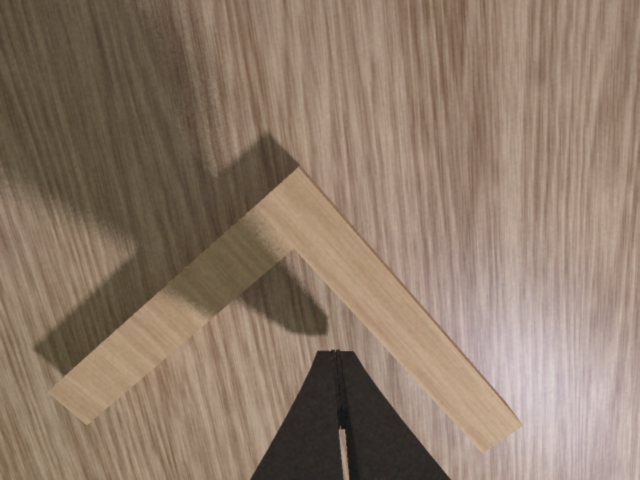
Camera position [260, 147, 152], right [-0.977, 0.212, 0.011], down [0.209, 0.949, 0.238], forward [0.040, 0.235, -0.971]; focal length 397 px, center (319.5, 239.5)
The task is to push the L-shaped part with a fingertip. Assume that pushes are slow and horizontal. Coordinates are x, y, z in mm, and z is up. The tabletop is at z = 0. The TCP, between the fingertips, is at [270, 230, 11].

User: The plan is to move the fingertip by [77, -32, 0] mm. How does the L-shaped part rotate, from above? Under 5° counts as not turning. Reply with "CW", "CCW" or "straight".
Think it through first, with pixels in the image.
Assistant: The push goes from [335, 358] to [120, 323].
In the image, it goes mostly left.
The center of mass is at [295, 315].
The push's line passes below the center of mass.
Pushing left, below the center of mass, turns it clockwise.
Answer: CW

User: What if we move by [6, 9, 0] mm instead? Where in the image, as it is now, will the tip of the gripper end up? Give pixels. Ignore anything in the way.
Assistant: [326, 381]
